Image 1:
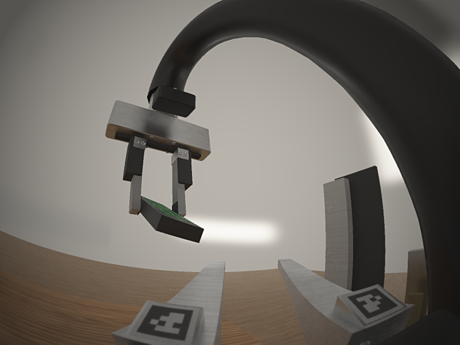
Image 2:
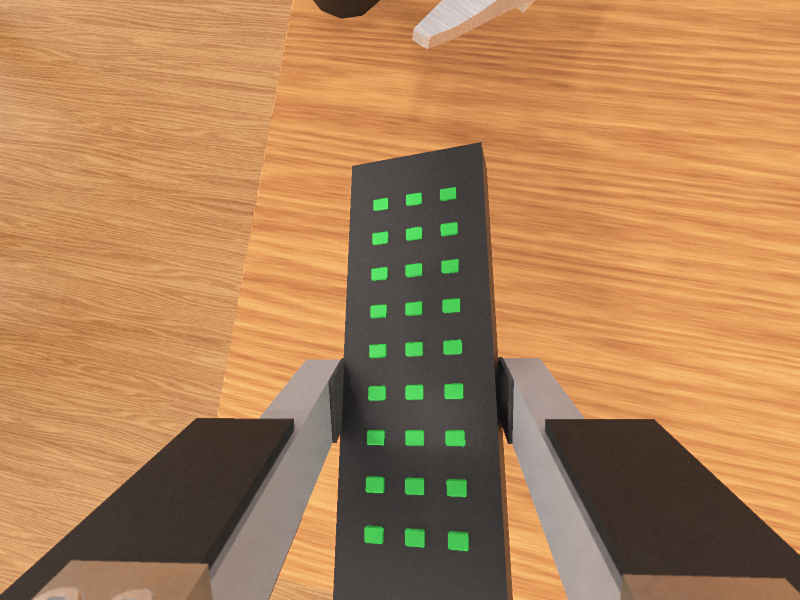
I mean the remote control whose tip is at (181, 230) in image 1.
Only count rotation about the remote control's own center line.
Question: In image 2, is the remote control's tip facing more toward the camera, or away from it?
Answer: Away
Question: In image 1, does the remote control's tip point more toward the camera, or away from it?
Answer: Toward
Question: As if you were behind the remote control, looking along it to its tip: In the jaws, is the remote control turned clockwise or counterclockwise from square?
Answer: Counterclockwise
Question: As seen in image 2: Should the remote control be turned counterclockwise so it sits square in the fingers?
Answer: No
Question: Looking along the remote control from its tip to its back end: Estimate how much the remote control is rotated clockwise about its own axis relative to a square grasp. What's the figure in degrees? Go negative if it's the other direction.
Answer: +13
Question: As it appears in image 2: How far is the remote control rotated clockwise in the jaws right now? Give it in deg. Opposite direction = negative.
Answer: -13
